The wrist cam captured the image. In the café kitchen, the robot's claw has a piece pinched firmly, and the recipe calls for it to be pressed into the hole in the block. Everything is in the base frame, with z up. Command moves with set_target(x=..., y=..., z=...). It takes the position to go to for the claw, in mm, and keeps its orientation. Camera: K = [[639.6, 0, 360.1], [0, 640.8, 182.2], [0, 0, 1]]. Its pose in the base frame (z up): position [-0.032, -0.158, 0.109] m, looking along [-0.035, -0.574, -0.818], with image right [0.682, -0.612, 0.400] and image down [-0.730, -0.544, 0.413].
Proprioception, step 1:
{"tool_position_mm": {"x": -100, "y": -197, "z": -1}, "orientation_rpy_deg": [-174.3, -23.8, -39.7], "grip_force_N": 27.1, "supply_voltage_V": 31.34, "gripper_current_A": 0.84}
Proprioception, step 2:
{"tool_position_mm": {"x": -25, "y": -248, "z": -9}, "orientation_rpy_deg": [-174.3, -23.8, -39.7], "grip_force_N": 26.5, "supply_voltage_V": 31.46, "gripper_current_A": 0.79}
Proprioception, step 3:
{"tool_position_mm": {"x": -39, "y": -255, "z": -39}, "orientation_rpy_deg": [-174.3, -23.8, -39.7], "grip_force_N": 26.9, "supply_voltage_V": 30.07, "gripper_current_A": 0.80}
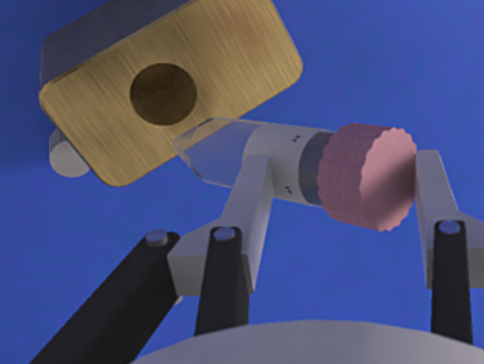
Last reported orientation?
[-174.3, -23.8, -39.7]
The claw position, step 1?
{"x": -100, "y": -197, "z": -1}
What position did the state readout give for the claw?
{"x": -39, "y": -255, "z": -39}
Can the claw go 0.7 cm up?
set_target(x=-39, y=-255, z=-32)
